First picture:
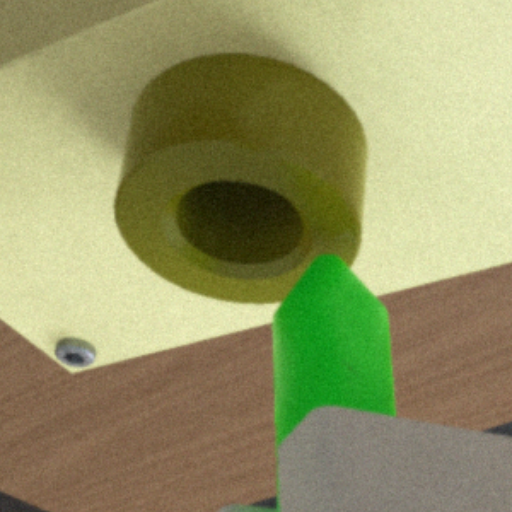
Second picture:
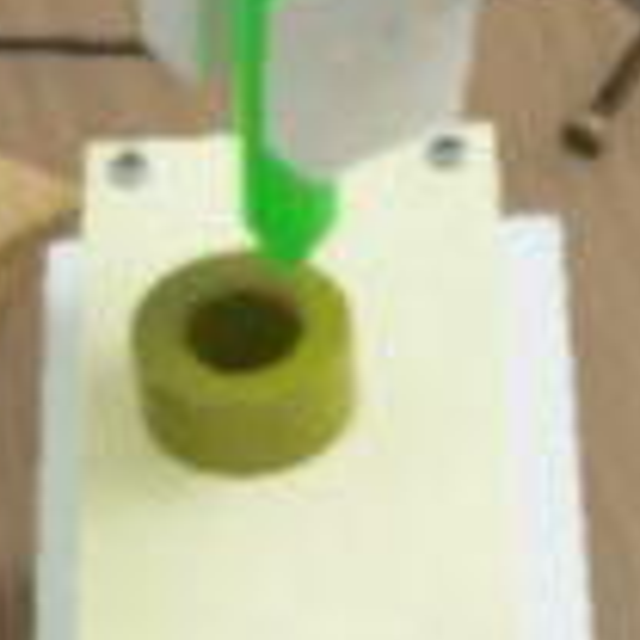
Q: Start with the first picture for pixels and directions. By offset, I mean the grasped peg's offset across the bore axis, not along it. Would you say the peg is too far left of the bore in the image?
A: No

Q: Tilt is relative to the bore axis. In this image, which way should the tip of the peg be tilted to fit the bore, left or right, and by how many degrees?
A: Right, 7 degrees

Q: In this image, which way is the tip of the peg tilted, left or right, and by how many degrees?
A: Left, 7 degrees

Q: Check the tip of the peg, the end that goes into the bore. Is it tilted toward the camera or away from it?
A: Toward the camera

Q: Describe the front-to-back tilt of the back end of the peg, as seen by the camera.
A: Leaning away from the camera
